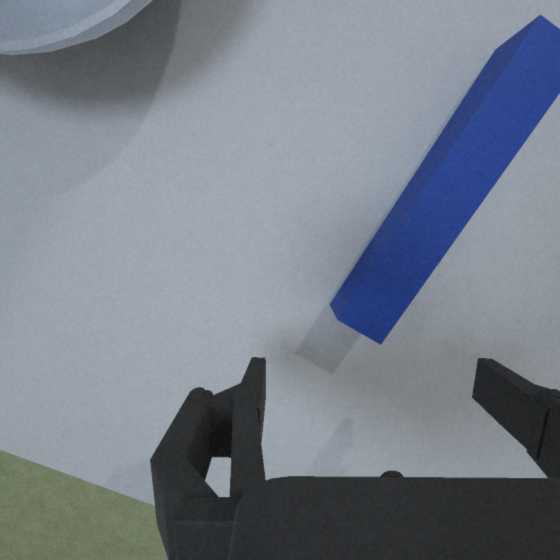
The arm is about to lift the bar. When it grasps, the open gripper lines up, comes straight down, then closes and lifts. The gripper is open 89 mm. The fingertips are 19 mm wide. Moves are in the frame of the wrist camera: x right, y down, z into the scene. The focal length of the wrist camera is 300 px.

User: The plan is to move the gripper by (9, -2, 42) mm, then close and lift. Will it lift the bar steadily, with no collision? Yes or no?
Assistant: No

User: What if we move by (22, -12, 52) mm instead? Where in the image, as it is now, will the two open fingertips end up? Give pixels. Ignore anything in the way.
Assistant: (305, 329) and (454, 330)

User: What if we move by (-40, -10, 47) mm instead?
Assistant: (200, 334) and (353, 334)
